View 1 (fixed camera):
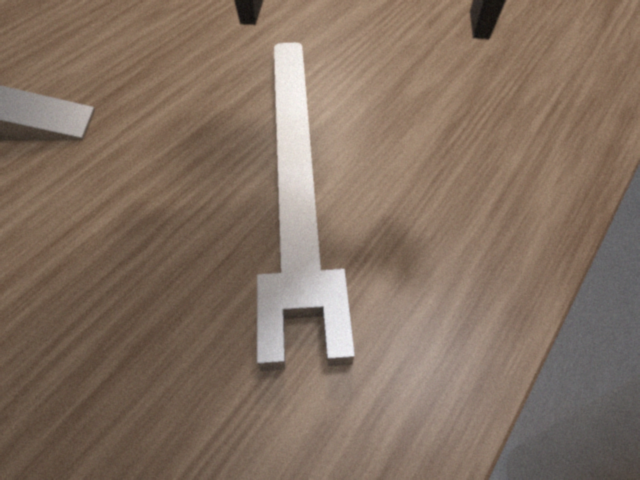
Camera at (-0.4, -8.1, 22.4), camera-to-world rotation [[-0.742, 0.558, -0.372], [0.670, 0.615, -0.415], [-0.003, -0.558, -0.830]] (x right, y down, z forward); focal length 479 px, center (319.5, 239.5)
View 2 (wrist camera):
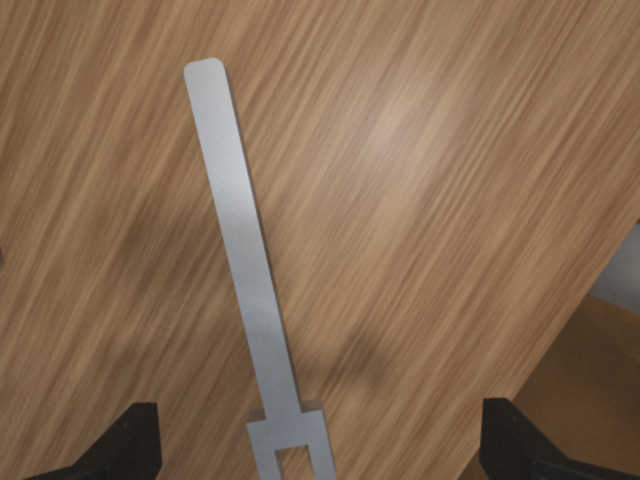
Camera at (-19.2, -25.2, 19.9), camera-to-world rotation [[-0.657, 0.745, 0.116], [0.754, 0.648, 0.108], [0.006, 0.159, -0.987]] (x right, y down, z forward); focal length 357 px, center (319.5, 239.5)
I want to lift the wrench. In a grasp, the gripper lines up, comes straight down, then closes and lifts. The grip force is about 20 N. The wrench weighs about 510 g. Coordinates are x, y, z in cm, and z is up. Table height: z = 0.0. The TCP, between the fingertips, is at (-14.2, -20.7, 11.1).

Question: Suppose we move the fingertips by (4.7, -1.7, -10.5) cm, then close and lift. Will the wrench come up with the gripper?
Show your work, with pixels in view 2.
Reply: Open fingertips: (167, 345) and (319, 343)
Their height above the table: 0.6 cm
Way in: clear.
The fingers overlap it by 0.6 cm from their tips.
Width at the pads: 2.2 cm
Once gripped, the pads press on it about 5° from head-on.
Weight: about 510 g
Center of mass: (261, 309), 2.0 cm horizontally from the middle of where it's gripped
The pads can hold that.
Answer: Yes.

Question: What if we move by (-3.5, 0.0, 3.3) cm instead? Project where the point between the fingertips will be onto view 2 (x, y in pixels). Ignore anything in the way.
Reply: (456, 426)

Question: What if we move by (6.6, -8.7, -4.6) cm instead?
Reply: (41, 335)
